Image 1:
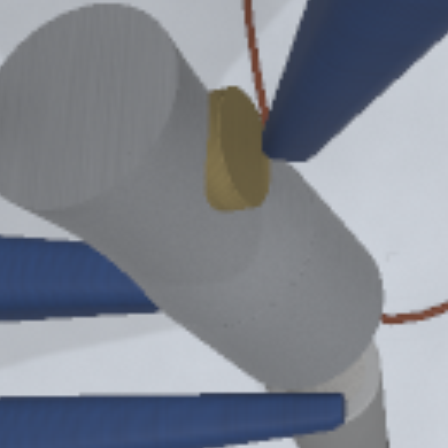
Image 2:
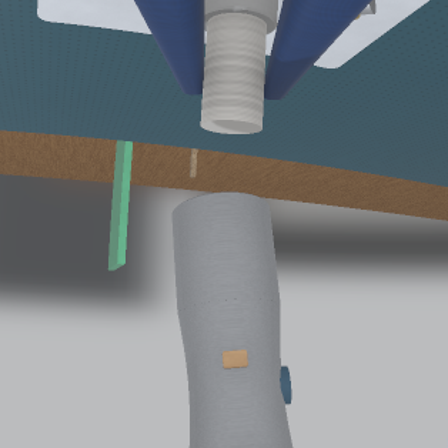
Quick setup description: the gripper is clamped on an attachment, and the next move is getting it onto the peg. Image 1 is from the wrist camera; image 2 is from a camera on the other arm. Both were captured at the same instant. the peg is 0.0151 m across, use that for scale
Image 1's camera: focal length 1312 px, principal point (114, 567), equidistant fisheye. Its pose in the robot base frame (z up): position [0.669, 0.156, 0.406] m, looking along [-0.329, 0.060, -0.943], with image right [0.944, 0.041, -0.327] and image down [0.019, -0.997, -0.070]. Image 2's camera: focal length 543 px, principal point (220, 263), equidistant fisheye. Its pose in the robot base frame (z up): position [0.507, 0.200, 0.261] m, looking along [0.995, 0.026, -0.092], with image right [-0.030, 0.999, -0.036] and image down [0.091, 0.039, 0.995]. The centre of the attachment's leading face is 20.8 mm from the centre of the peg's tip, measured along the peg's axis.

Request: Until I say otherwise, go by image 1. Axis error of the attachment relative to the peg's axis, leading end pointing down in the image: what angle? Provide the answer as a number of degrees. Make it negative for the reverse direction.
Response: 8

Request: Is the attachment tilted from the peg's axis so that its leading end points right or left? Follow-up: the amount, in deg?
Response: 18 degrees right

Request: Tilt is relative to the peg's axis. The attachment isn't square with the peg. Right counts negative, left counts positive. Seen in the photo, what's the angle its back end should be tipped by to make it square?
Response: -18°

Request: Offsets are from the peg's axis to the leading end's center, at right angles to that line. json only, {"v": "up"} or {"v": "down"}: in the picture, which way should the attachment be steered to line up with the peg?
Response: {"v": "up"}

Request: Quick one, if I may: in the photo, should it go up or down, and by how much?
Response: Up, 1.5 mm
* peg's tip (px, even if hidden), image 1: (310, 331)
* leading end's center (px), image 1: (302, 307)
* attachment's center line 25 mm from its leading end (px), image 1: (222, 234)
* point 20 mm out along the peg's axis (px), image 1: (299, 298)
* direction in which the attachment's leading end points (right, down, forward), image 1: [0.50, 0.18, 0.85]
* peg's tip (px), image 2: (231, 127)
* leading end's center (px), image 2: (220, 211)
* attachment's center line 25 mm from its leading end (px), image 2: (229, 313)
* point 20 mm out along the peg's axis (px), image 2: (226, 208)
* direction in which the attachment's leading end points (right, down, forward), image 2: [-0.08, -0.96, 0.28]
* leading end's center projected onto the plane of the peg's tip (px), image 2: (225, 127)
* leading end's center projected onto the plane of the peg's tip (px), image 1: (313, 341)
